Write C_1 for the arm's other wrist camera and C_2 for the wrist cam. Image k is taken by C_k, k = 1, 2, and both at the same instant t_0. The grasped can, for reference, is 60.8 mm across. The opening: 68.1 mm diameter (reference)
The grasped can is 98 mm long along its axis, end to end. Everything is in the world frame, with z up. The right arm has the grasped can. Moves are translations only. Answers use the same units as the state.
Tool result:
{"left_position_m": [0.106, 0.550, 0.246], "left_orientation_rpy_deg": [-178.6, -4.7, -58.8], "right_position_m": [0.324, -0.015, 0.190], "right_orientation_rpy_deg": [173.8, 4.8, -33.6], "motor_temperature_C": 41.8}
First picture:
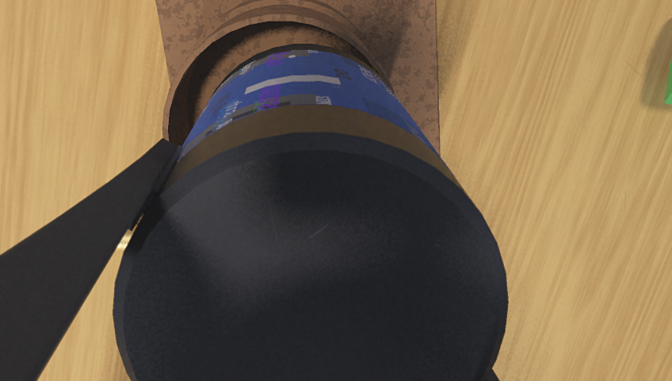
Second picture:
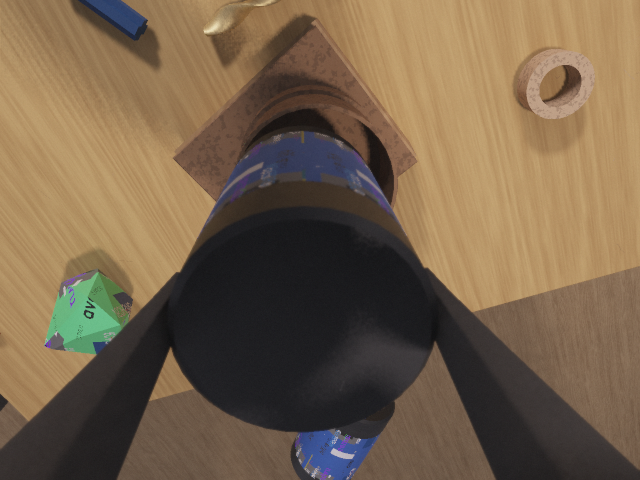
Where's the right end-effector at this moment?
[0.324, -0.015, 0.190]
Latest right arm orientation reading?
[173.8, 4.8, -33.6]
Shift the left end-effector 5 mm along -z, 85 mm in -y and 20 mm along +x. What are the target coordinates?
[0.126, 0.465, 0.241]
